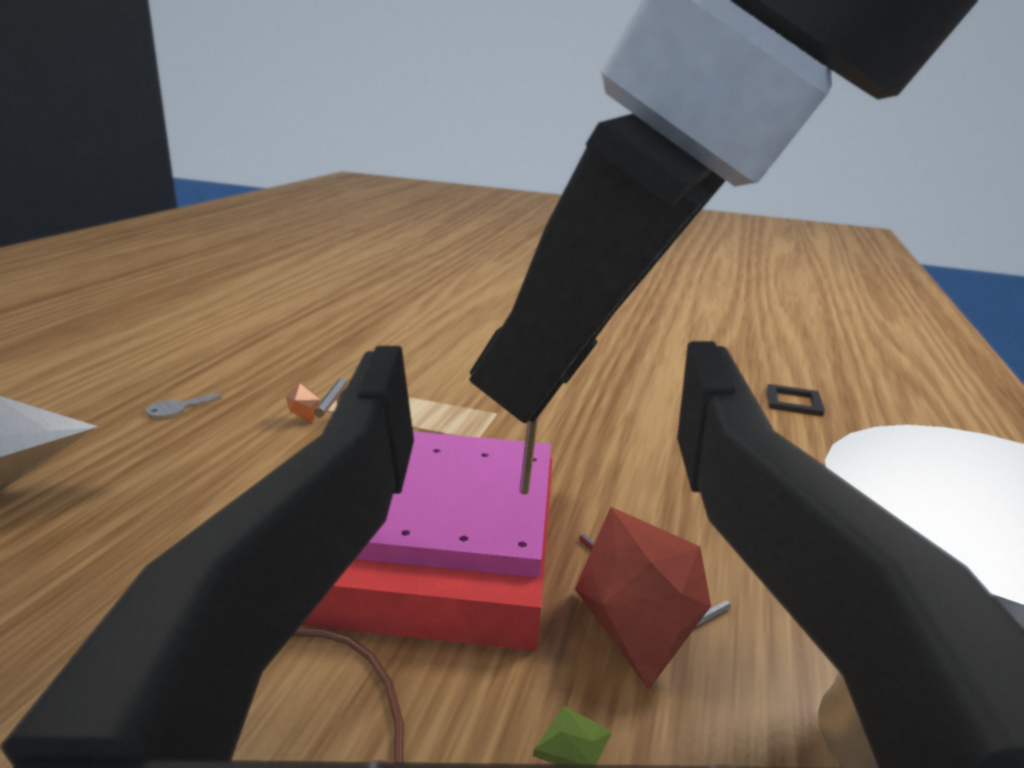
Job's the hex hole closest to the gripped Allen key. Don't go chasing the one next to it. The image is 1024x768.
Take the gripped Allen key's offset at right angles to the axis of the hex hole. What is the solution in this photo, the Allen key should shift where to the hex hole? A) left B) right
B

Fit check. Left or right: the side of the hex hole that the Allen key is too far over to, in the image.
Left

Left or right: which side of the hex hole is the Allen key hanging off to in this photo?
left

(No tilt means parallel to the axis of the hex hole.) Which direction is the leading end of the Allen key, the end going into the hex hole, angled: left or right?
left

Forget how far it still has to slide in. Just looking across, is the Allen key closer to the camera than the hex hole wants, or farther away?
closer

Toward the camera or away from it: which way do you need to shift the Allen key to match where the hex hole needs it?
Away
